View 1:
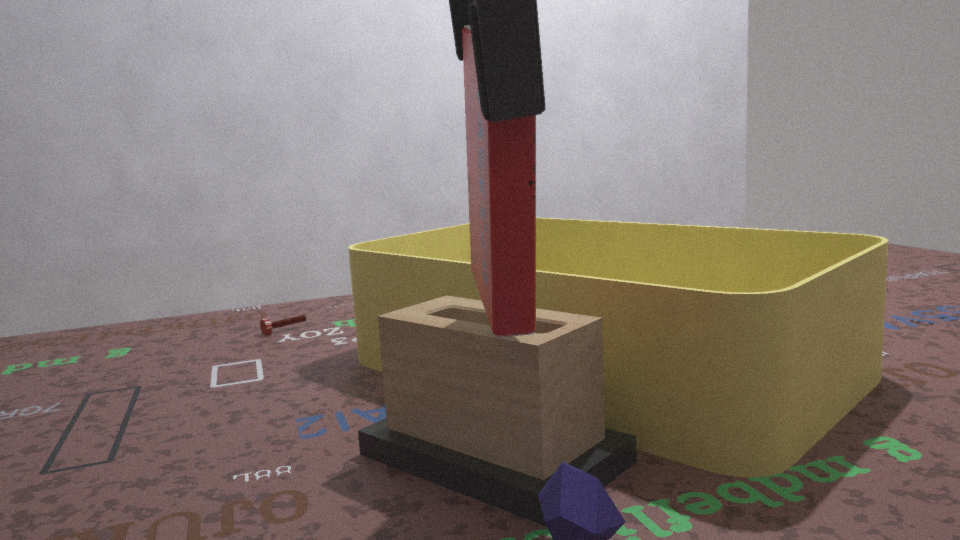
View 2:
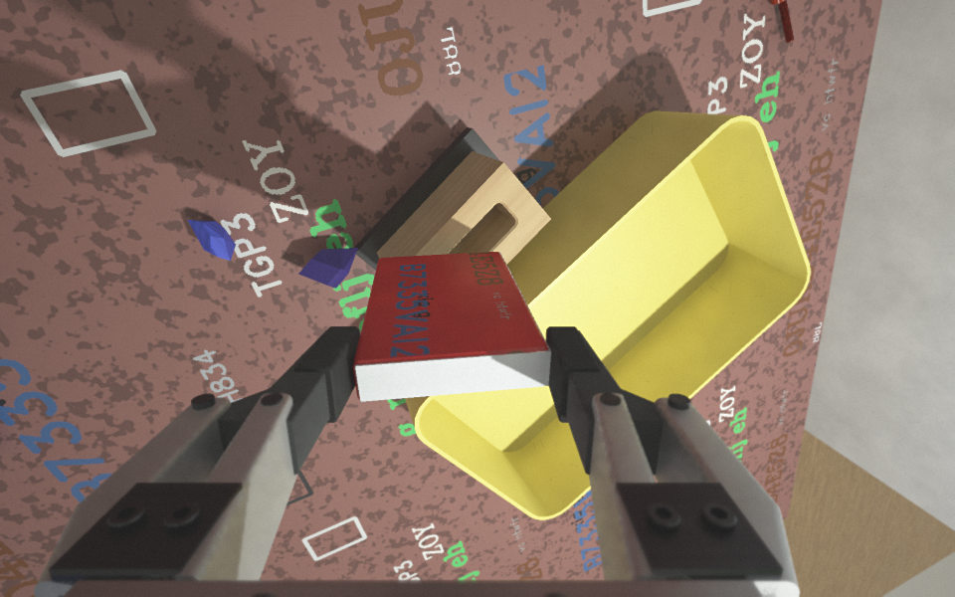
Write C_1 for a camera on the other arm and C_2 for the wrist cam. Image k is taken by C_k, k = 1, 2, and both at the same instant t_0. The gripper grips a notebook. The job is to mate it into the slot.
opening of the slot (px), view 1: (492, 317)
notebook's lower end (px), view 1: (500, 299)
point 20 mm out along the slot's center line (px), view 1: (489, 267)
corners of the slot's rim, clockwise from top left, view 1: (423, 313), (449, 304), (567, 323), (542, 333)
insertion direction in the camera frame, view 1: [0.06, 0.98, 0.19]
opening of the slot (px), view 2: (468, 254)
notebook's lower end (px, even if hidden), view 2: (440, 267)
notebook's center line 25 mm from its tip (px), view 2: (443, 287)
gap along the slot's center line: 11.2 mm
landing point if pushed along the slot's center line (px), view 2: (435, 260)
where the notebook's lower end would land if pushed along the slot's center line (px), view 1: (501, 329)
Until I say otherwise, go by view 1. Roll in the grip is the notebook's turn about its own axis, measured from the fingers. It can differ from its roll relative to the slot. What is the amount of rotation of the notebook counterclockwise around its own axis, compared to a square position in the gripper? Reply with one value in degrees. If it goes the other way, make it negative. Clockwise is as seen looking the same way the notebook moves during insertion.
1
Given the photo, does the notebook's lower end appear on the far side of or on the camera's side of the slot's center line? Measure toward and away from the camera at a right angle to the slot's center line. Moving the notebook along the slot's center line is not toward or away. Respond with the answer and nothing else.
camera's side
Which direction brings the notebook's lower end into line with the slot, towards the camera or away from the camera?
away
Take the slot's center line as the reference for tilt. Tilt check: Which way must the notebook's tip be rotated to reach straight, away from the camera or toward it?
The tip must be rotated 12° toward the camera.
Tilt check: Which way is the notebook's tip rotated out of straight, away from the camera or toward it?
The tip is rotated 12° away from the camera.
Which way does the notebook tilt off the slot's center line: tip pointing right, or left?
left
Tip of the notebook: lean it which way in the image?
Right
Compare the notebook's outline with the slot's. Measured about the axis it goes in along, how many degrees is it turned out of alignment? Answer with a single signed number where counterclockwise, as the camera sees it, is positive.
-42 degrees
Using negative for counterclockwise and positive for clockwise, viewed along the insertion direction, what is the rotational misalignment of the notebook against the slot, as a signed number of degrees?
+42°
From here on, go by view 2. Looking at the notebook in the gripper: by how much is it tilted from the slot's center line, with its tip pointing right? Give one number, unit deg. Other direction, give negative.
12
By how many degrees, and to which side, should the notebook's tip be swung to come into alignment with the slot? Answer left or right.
12 degrees, left
